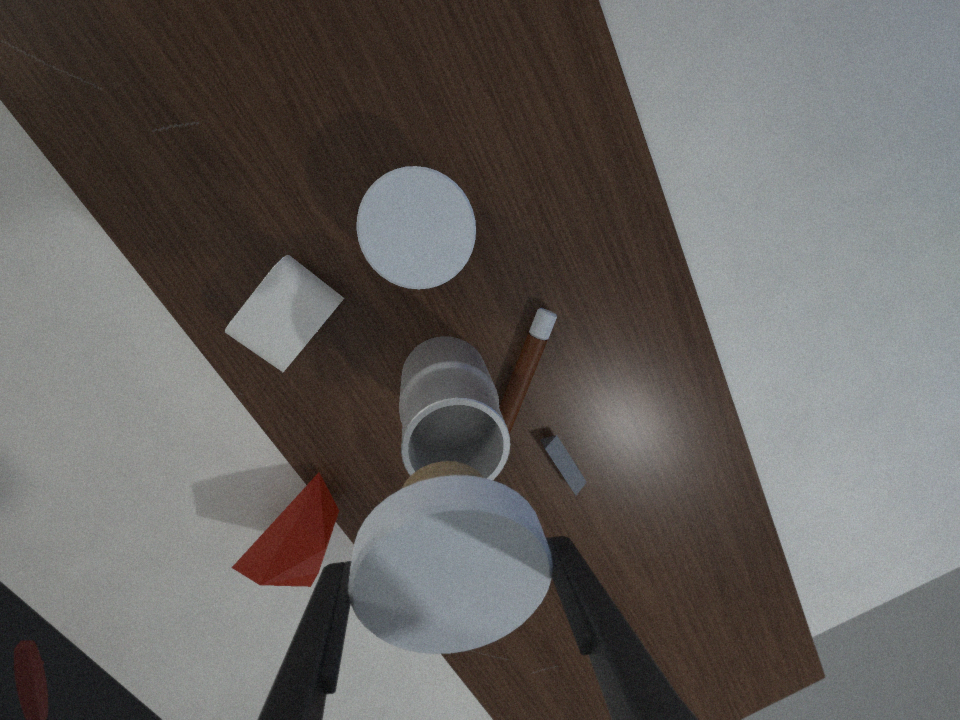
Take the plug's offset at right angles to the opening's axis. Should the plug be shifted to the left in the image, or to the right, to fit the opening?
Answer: It should be shifted to the right.
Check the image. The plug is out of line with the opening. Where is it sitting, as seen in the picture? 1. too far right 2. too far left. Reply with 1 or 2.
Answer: 2
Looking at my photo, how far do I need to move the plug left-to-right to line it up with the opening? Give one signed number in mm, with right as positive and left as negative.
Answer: +5.5 mm
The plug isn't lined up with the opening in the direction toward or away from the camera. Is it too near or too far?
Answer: Too near
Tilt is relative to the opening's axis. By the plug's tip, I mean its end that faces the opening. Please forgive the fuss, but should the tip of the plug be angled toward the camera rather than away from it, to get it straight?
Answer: No
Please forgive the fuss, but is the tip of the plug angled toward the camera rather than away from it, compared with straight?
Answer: Yes
